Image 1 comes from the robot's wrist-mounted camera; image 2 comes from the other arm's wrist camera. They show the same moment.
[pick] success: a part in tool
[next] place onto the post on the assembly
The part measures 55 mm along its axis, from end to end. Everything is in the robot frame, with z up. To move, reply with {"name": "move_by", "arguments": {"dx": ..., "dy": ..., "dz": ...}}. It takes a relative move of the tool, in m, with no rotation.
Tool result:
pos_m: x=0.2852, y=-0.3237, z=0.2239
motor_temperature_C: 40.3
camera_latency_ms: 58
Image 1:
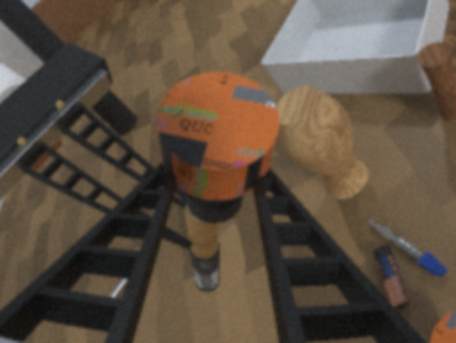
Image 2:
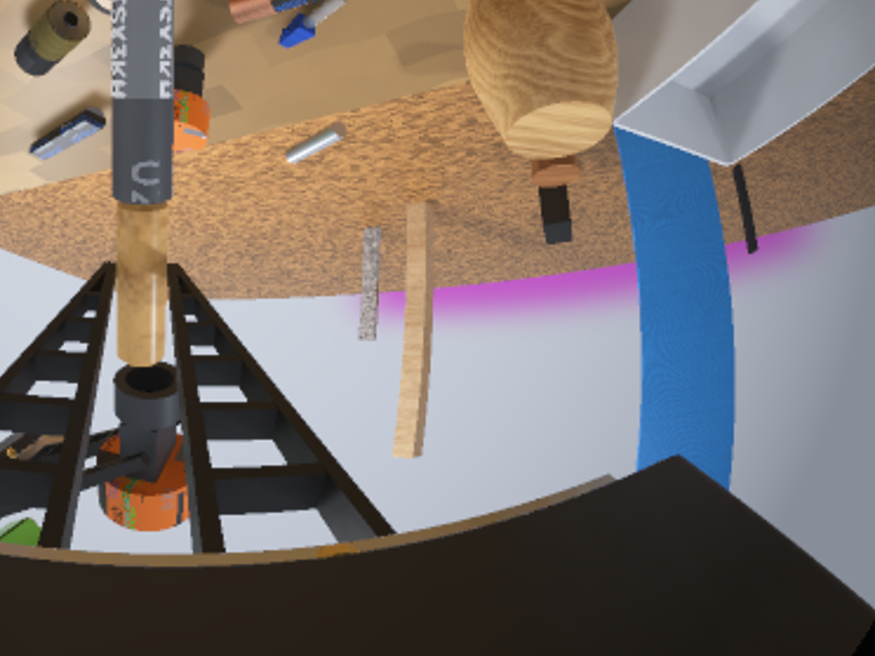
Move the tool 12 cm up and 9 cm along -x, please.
{"name": "move_by", "arguments": {"dx": -0.0900, "dy": 0.0000, "dz": 0.1200}}
